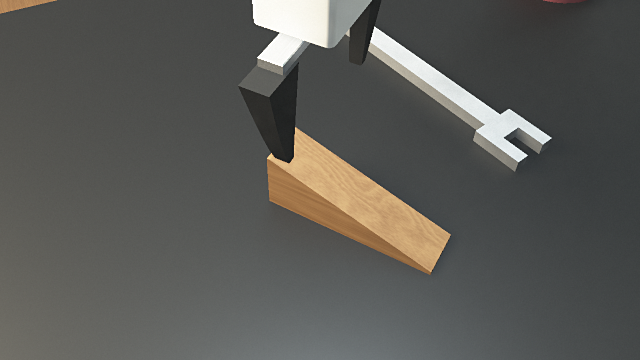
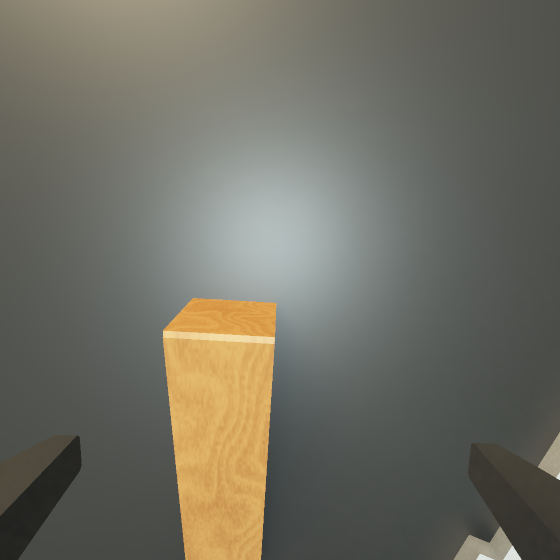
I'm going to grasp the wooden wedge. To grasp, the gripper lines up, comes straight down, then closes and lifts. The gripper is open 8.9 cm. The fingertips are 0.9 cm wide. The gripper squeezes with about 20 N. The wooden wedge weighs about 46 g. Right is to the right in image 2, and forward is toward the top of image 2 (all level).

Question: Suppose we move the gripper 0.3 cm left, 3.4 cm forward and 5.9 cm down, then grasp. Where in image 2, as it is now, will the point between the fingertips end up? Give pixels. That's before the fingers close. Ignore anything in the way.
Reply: (268, 267)

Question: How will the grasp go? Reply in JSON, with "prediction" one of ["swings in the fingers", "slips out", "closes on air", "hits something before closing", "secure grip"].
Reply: {"prediction": "closes on air"}
